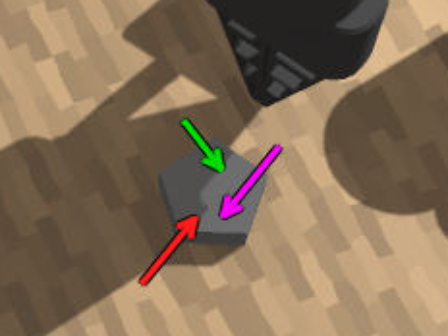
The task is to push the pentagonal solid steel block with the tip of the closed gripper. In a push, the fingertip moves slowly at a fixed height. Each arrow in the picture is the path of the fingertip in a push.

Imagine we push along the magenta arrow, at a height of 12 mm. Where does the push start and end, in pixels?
From (277, 148) to (223, 214)

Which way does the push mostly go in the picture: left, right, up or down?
down

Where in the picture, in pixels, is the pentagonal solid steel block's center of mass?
(212, 195)

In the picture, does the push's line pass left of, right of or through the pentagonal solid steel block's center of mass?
Right of it

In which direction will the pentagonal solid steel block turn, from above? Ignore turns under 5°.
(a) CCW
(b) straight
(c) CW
c
